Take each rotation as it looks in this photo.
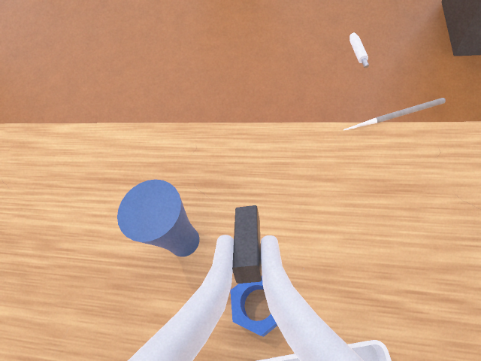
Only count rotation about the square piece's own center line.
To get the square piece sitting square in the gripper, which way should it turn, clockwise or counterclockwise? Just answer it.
clockwise
